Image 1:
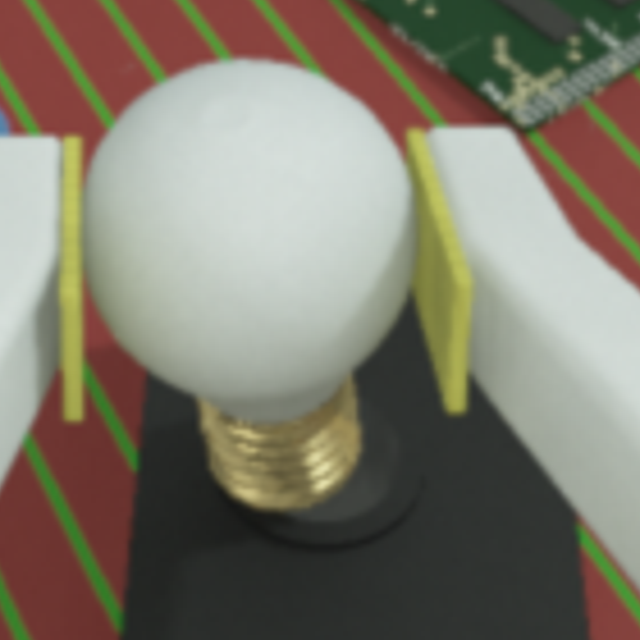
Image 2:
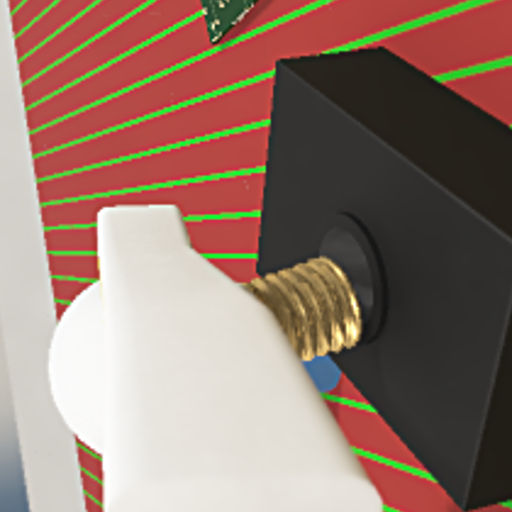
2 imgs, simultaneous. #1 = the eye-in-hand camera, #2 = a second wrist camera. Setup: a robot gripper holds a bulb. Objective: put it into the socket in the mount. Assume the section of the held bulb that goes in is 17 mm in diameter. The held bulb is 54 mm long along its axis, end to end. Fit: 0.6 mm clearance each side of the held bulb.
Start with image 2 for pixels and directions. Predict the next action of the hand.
Tilt the bulb's tail end 8 degrees toward the top of the picture and 3 degrees nearer to the camera, pivoting on its leading end. Shift the bulb 3.5 mm toward the top of the picture and 1.5 mm nearer to the camera. Then push it straight in.
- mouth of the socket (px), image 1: x=317, y=450
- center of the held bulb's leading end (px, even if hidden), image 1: x=285, y=448
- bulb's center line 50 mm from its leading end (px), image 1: x=231, y=140
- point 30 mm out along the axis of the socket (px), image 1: x=333, y=272
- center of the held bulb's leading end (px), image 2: x=338, y=300
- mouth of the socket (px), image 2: x=344, y=278
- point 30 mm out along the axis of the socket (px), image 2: x=187, y=307
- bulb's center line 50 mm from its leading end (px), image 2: x=76, y=390
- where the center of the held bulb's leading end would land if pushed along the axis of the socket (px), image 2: x=345, y=299
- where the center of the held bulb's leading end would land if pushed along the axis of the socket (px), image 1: x=284, y=455
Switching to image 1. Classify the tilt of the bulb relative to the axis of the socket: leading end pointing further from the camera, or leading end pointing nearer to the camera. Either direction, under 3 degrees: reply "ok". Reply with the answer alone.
ok
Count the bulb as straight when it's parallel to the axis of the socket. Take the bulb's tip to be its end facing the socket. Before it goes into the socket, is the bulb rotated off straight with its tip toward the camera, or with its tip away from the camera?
It's rotated with its tip away from the camera.
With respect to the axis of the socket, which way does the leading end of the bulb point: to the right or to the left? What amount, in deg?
right, 8 degrees
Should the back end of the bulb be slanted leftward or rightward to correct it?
It should be slanted rightward.
